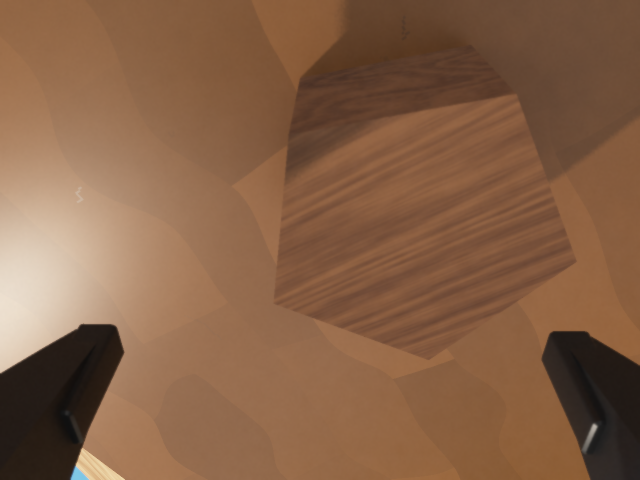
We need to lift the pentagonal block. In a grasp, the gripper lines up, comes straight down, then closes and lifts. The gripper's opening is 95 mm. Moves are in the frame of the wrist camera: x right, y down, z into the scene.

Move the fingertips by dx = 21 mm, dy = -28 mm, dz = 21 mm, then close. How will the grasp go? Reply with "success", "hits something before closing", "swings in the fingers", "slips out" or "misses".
success
